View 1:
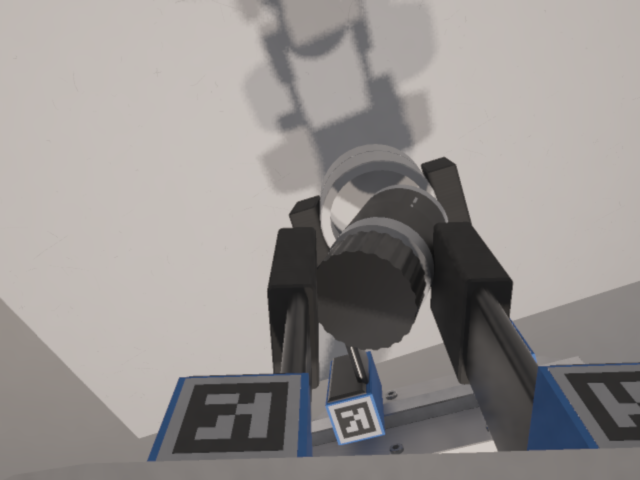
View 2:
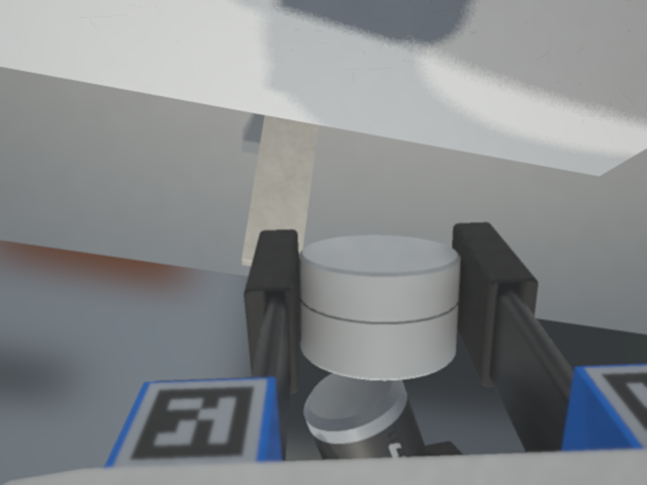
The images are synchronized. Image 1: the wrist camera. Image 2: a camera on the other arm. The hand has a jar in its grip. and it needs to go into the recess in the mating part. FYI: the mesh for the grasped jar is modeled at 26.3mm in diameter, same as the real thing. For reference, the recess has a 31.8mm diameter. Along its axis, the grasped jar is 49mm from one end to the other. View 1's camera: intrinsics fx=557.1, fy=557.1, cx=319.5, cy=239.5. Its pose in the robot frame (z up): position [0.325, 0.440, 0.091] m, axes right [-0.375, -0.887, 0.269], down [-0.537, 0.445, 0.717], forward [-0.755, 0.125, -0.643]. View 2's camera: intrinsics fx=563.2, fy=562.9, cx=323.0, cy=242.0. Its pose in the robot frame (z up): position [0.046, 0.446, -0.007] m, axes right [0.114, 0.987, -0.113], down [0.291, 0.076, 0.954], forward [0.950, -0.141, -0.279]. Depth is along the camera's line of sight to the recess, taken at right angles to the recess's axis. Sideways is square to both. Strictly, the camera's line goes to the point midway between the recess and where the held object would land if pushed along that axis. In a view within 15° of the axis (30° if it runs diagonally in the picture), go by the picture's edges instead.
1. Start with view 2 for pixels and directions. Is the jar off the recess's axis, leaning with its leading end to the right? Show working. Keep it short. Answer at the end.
Leading end at (350, 389)
20 mm back along its center line: (374, 451)
If it were straight, that would be at (349, 459)
The difference has a component of 24.3 px to the right
At about 3.84 px/mm, that's 24.3 / 3.84 = 6.3 mm
Its tail end leans asin(6.3 / 20) = 18° that way, so its leading end points to the left
So: no
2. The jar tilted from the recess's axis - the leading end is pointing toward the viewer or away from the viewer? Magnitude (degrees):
toward, 7 degrees
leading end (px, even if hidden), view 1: (405, 225)
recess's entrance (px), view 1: (379, 218)
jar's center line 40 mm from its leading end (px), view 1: (371, 284)
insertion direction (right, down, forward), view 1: [0.00, -0.37, 0.93]
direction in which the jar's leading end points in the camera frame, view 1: [0.33, -0.37, 0.87]
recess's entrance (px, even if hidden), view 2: (377, 345)
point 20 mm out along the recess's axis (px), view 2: (376, 418)
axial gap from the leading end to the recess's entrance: 11.8 mm
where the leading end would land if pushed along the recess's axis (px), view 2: (350, 345)
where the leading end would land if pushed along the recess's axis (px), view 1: (399, 212)
